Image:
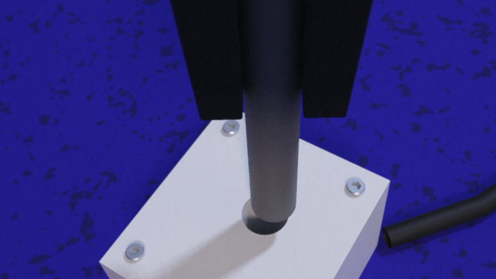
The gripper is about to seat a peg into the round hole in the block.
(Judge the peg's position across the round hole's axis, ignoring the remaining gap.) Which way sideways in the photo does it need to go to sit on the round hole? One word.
left
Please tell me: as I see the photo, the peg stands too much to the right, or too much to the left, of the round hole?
Too much to the right
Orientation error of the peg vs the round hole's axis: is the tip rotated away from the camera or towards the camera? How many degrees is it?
0°
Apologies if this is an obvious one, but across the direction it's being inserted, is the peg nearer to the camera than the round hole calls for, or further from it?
nearer
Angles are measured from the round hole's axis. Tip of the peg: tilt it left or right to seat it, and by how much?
Right by 2°
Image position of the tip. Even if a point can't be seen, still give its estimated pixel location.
(273, 202)
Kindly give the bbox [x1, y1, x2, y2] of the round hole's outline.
[241, 193, 288, 234]
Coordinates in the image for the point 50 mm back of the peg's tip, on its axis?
(271, 25)
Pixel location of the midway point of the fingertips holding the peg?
(272, 86)
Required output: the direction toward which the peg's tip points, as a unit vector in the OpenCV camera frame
[0.05, 0.60, 0.80]
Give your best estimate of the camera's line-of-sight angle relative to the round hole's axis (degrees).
28°
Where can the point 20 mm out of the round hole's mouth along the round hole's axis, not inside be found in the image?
(259, 163)
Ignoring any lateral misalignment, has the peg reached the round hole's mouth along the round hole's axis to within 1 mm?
no
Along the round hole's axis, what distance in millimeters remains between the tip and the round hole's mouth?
8.1 mm
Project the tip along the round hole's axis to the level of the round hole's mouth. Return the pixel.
(275, 220)
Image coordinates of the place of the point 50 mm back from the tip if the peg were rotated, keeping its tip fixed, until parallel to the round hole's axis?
(259, 25)
